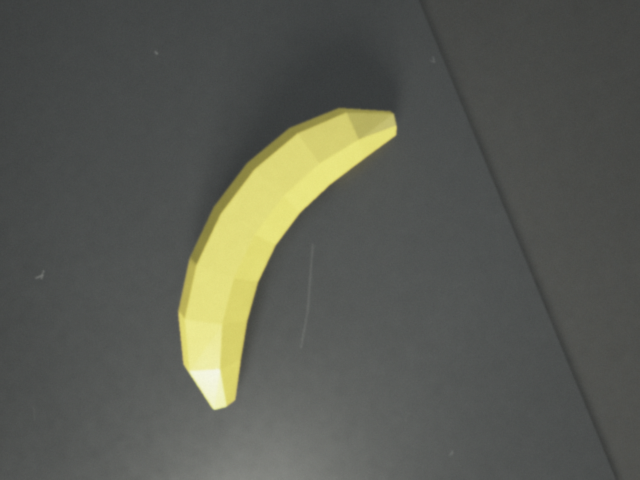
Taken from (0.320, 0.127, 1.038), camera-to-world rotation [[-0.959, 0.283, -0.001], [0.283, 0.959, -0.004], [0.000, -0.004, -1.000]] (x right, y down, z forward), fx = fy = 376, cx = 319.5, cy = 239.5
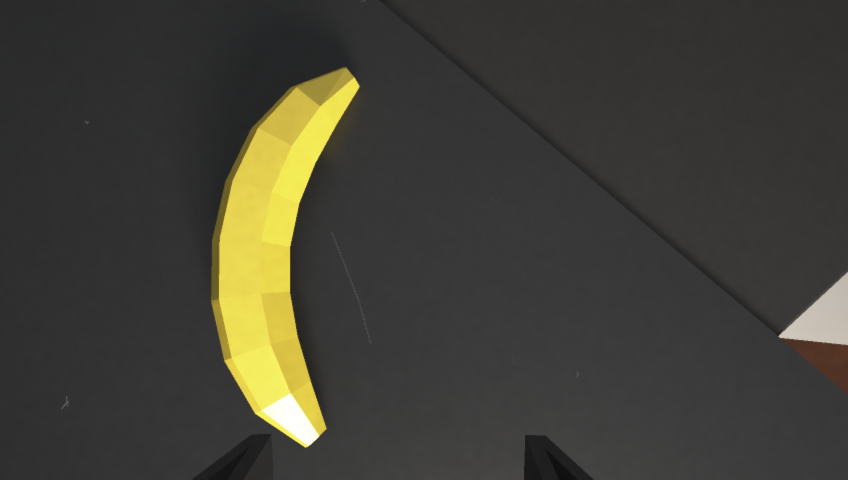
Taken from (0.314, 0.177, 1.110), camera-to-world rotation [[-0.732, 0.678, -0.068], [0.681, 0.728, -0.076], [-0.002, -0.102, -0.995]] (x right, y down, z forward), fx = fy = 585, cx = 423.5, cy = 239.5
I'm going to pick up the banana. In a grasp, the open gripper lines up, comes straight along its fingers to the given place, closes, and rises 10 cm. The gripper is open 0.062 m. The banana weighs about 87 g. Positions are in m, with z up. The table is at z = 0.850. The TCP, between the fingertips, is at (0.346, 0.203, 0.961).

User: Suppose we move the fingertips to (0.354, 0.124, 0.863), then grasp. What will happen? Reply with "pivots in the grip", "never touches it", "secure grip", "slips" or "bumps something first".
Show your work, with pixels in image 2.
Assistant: Open fingertips: (196, 273) and (343, 273)
Their height above the table: 0.013 m
Way in: clear.
The fingers overlap it by 0.019 m from their tips.
Width at the pads: 0.034 m
Once gripped, the pads press on it about 10° from head-on.
Weight: about 87 g
Center of mass: (270, 245)
The pads can hold that.
Answer: secure grip

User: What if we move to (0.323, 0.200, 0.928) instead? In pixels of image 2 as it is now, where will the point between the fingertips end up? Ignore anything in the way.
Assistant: (453, 373)

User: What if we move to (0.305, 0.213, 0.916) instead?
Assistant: (518, 361)

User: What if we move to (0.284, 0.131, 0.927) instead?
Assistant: (395, 130)
